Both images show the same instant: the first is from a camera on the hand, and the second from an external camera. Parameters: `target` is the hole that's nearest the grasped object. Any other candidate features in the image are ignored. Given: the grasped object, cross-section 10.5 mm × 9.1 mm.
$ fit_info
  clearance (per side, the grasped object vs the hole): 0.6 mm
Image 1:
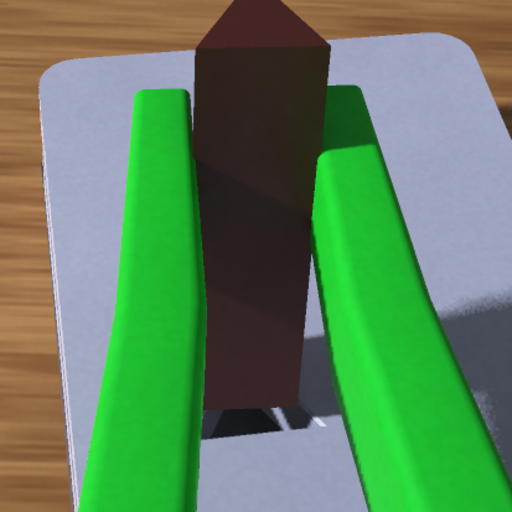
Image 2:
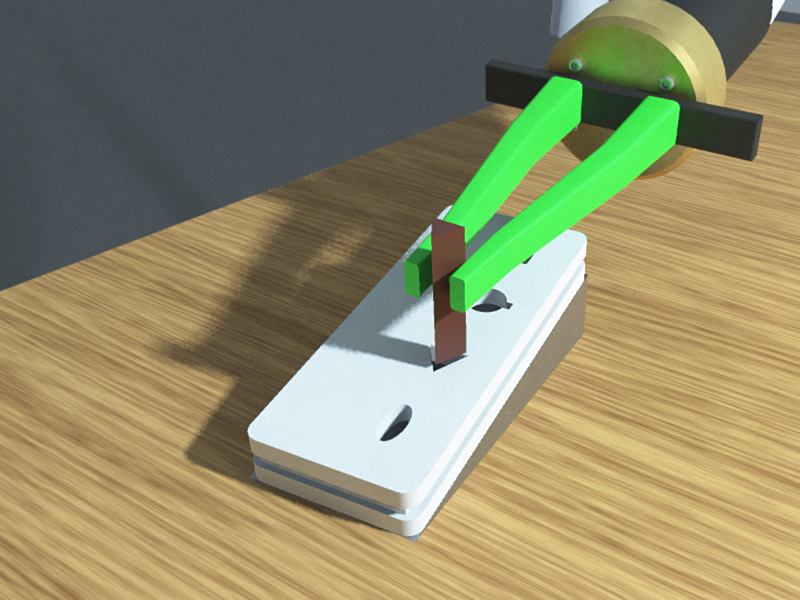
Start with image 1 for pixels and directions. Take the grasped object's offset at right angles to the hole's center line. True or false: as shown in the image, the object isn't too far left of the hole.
False
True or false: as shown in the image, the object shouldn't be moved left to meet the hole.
True
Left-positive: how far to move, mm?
-1.2 mm
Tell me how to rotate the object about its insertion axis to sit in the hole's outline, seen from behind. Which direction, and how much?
Counterclockwise, 5 degrees
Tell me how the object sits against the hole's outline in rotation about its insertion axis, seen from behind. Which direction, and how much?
Clockwise, 5 degrees
